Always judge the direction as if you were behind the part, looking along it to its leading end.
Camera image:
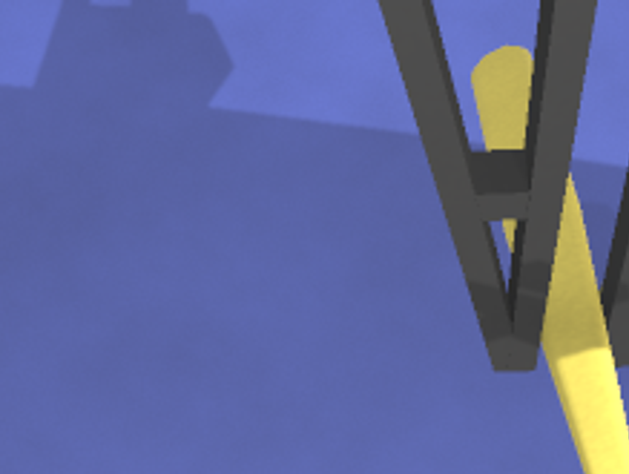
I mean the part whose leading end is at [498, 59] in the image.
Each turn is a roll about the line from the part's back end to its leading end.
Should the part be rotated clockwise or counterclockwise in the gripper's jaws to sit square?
clockwise
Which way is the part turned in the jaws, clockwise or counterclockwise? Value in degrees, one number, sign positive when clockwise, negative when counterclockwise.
-22
